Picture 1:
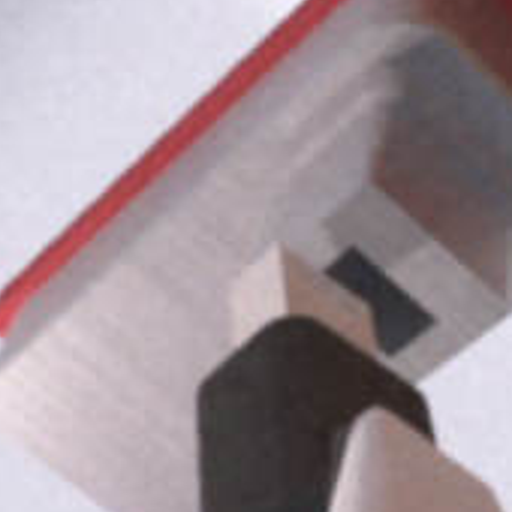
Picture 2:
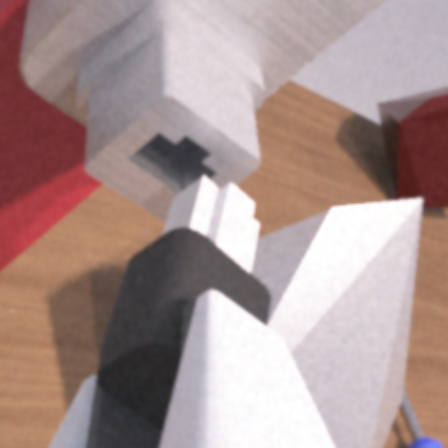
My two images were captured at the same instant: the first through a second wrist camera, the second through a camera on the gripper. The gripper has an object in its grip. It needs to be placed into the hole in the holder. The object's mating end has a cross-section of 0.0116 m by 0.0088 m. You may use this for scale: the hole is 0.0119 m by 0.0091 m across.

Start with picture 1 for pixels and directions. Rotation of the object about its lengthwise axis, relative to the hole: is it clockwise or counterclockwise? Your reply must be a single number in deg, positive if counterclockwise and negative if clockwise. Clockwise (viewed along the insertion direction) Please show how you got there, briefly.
Across its leading end, its midline runs from [268, 323] to [332, 265]
Matched to the hole, that would run from [268, 323] to [332, 265]
So it's rolled about 0°
Final answer: 0
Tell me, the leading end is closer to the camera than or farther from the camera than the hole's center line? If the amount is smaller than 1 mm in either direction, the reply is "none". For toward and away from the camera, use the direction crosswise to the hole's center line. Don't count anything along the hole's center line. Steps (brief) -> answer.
Picture 1: leading end at [300, 294], hole at [372, 303]
Picture 2: leading end at [216, 209], hole at [172, 166]
Let g be the gap along the axis, d the offset away from picture 1's camera, and s the offset to the right in picture 1
s ≈ -6.9 mm
In picture 1 it looks 0.4 mm out along the axis: 0.56 g + 0.83 d + 0.03 s = 0.4
In picture 2 it looks 6.6 mm out along the axis: 0.66 g - 0.74 d - 0.13 s = 6.6
Solving: g = 5.4 mm, d = -2.9 mm
Final answer: Closer
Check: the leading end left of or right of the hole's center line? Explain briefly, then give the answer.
Leading end at [300, 294], hole at [372, 303]
Gap along the axis ≈ 5.4 mm
Pushed straight in, it lands at [307, 263]
Its miss has a component of 71.3 px left
Scale that way ≈ 10.37 px/mm
Offset = 71.3 / 10.37 = 6.9 mm
Final answer: Left
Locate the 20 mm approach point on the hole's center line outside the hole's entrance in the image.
[349, 431]
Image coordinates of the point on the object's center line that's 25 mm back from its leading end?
[323, 481]
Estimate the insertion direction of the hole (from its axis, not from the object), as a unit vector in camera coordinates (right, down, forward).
[0.11, -0.59, 0.80]
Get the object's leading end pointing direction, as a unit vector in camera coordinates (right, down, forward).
[-0.09, -0.64, 0.77]
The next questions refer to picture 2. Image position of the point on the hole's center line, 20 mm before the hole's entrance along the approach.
[176, 265]
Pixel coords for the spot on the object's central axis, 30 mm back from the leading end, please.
[180, 362]
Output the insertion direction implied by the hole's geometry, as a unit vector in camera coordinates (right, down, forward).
[-0.03, -0.73, 0.68]
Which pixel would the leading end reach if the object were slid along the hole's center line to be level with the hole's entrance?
[214, 185]
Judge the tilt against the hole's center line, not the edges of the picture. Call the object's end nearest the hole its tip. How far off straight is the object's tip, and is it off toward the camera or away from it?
4°, away from the camera
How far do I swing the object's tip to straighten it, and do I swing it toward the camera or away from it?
4°, toward the camera
